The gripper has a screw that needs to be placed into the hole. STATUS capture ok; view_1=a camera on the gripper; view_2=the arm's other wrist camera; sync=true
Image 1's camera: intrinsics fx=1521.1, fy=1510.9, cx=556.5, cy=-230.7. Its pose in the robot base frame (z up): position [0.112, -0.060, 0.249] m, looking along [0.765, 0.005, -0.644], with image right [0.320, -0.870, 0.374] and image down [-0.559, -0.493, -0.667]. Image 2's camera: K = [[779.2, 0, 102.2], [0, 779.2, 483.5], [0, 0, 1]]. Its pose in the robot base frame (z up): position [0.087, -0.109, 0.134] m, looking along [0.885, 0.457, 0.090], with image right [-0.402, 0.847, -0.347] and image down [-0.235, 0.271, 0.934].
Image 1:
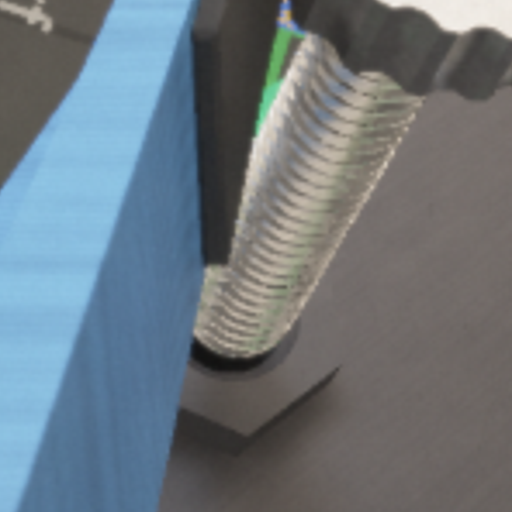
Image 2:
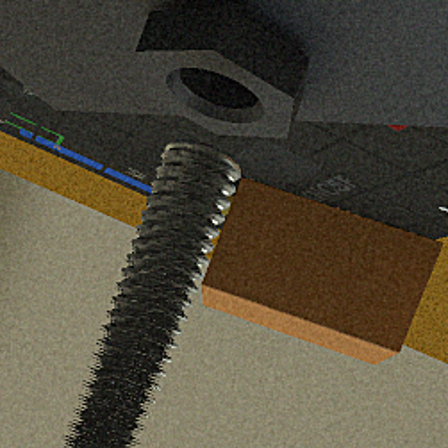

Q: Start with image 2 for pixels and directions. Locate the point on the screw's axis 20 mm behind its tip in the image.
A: [156, 290]

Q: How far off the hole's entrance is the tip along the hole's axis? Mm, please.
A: 9.9 mm

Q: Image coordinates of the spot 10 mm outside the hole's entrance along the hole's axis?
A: [190, 162]

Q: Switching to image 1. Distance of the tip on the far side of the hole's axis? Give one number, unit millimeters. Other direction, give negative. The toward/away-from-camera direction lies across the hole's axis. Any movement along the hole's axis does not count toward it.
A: -4.0

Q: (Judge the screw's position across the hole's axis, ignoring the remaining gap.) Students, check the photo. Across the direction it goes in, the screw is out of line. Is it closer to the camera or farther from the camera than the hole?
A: Closer

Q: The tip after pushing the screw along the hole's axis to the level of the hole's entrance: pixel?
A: [216, 344]

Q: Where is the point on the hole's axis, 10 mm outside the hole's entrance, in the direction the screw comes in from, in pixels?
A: [255, 273]

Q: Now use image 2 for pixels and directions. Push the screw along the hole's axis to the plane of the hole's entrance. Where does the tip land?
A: [228, 90]

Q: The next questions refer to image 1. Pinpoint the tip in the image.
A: [238, 305]

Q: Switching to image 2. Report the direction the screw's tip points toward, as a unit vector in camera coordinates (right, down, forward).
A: [0.34, -0.94, -0.09]

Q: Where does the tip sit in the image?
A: [204, 157]

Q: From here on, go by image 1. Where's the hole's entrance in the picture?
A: [233, 313]

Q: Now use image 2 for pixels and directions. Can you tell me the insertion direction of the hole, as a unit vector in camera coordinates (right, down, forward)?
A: [0.35, -0.93, -0.09]

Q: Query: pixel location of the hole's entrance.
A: [214, 97]

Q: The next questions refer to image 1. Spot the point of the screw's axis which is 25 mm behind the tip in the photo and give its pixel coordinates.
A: [300, 189]

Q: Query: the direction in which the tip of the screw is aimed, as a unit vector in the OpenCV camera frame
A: [-0.37, 0.67, 0.64]
